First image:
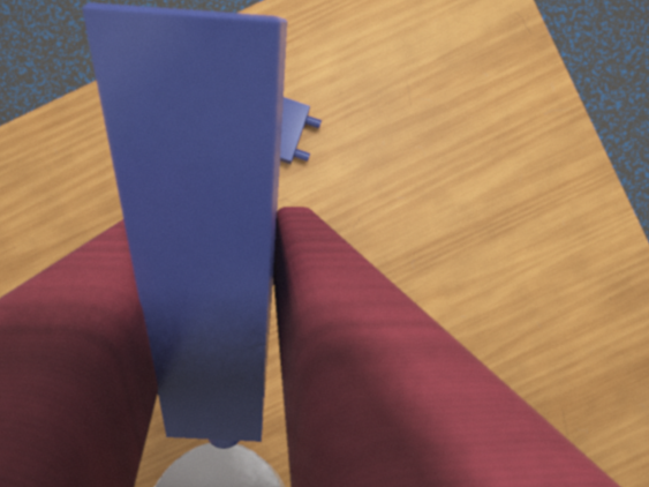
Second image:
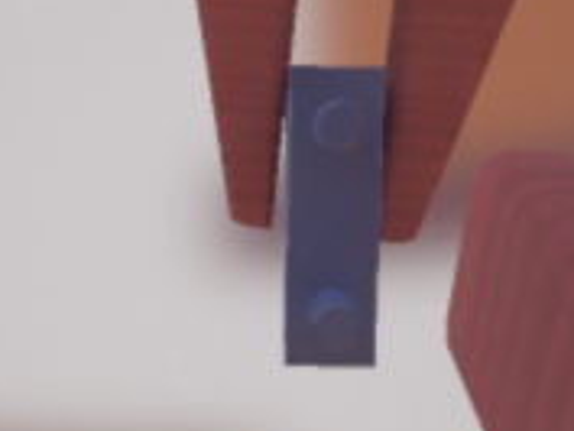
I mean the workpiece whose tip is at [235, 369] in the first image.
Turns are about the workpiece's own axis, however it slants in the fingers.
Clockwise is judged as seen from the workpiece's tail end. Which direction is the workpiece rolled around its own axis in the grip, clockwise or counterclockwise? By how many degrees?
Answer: clockwise, 6°

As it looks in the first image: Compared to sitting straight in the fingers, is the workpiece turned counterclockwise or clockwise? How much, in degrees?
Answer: clockwise, 6°

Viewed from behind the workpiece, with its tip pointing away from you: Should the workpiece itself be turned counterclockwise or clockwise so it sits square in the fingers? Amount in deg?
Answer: counterclockwise, 6°

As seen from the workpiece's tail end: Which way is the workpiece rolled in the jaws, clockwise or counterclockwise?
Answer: clockwise
